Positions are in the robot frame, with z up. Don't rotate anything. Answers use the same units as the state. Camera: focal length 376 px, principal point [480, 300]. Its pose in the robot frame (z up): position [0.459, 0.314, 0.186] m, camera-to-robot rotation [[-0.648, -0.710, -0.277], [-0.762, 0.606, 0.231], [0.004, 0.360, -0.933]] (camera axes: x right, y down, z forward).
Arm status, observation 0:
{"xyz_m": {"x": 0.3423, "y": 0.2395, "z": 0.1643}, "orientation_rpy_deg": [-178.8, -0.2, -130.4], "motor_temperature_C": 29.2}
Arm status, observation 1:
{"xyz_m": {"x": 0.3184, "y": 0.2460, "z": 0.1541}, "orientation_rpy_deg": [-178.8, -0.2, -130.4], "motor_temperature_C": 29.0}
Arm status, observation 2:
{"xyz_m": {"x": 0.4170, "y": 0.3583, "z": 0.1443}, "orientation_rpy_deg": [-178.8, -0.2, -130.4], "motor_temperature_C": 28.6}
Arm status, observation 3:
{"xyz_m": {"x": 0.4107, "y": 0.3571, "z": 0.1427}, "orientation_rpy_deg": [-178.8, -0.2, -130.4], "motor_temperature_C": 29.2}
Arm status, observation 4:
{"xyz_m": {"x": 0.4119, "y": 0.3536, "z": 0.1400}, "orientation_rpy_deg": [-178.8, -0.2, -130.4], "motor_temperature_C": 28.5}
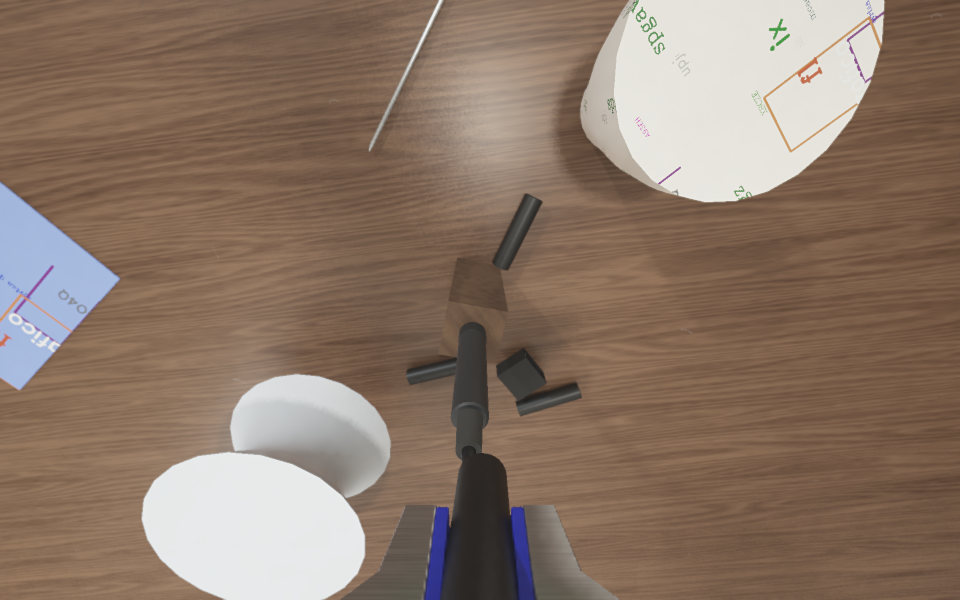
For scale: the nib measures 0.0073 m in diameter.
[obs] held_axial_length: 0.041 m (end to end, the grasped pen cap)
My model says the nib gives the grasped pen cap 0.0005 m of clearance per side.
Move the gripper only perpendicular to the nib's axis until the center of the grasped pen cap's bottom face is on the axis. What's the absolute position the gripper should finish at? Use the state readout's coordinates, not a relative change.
{"x": 0.4094, "y": 0.3600, "z": 0.1400}
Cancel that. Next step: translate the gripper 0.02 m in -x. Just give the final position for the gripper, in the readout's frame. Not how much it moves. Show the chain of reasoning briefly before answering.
Now at {"x": 0.4119, "y": 0.3536, "z": 0.1400}
Move by {"x": -0.0200, "y": 0.0000, "z": 0.0000}
x: 0.4119 - 0.0200 = 0.3919
y: 0.3536 + 0.0000 = 0.3536
z: 0.1400 + 0.0000 = 0.1400
Answer: {"x": 0.3919, "y": 0.3536, "z": 0.1400}
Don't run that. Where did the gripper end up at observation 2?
{"x": 0.4170, "y": 0.3583, "z": 0.1443}
